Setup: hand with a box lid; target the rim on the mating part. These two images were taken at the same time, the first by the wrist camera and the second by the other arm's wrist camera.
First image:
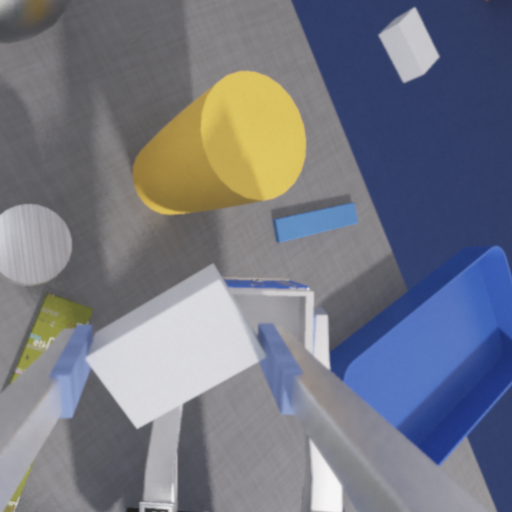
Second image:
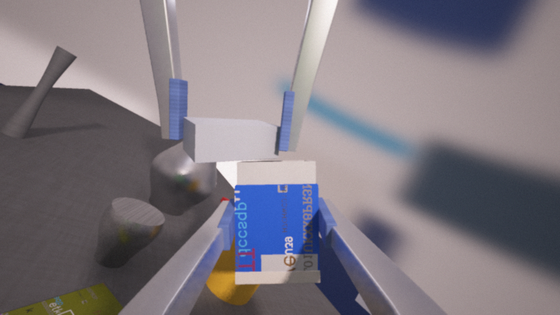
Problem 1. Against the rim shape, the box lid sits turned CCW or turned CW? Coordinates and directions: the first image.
CCW

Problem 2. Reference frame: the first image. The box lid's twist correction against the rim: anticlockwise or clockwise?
The twist correction is clockwise.

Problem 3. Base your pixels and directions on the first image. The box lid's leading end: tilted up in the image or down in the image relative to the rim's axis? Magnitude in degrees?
14° up

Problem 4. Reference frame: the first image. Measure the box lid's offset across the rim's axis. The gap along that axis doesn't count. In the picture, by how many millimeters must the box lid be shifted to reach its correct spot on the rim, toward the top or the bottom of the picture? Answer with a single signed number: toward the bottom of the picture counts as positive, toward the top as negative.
-2.0 mm

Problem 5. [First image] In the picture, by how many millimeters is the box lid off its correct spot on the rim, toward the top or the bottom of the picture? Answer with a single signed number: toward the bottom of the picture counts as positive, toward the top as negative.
+2.0 mm

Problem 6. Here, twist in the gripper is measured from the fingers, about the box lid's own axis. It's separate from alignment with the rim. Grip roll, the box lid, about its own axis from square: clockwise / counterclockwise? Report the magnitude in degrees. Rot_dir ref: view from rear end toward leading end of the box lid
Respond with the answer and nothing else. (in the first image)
31° counterclockwise

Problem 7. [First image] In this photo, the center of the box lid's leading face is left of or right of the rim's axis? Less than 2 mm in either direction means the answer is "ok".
left

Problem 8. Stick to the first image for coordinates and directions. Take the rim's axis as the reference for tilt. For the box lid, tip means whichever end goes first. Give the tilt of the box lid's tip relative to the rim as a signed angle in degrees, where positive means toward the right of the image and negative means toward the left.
-6°
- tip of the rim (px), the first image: (251, 325)
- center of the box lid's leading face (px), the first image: (175, 331)
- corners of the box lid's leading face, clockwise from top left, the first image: (95, 332), (213, 262), (255, 331), (141, 395)
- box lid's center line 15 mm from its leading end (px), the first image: (176, 350)
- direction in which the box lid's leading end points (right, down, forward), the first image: [-0.02, -0.25, 0.97]
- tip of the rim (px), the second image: (275, 161)
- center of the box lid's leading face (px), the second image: (230, 154)
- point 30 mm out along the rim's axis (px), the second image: (275, 113)
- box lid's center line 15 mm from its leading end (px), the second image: (232, 130)
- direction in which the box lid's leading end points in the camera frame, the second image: [-0.10, 0.97, 0.23]
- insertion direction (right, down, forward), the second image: [0.01, 1.00, -0.01]
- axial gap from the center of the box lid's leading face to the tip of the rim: 4.9 mm
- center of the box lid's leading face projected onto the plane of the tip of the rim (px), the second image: (230, 161)
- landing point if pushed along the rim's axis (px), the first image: (177, 329)
